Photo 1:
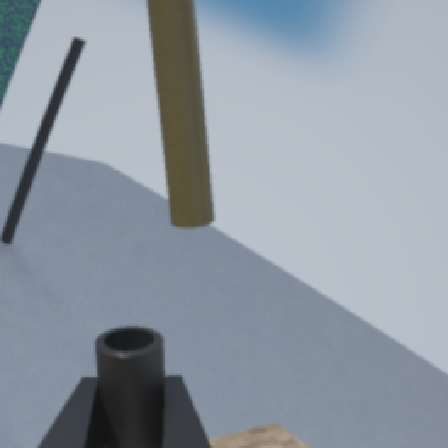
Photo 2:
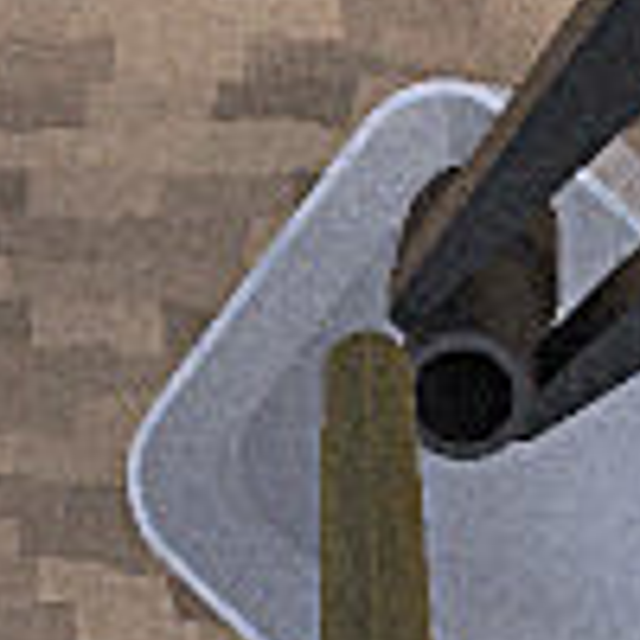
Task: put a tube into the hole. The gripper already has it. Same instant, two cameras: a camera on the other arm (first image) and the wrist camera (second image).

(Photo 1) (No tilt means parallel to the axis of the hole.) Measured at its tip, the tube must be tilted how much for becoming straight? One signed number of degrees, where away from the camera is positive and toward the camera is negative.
-2°

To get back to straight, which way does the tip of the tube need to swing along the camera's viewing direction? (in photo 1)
Toward the camera

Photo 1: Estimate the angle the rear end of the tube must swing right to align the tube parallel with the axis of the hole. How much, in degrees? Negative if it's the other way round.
4

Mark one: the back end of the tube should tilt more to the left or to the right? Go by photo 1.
right

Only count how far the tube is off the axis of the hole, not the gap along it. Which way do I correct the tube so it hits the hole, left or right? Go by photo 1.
left
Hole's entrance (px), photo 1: [129, 339]
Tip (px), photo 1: [192, 221]
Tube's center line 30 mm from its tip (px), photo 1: [177, 64]
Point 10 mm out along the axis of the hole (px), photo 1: [126, 294]
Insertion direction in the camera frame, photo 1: [0.02, 0.91, 0.42]
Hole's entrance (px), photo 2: [463, 396]
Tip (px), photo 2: [367, 372]
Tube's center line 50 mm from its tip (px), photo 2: [374, 596]
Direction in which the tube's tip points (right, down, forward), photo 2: [-0.08, -0.46, 0.89]
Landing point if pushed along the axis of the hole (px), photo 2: [384, 293]
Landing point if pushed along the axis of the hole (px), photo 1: [194, 342]

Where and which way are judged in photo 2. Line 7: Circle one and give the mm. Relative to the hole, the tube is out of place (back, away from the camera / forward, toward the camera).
Forward, toward the camera, 9.8 mm

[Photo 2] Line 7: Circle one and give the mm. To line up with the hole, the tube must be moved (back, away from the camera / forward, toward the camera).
Back, away from the camera, 9.8 mm
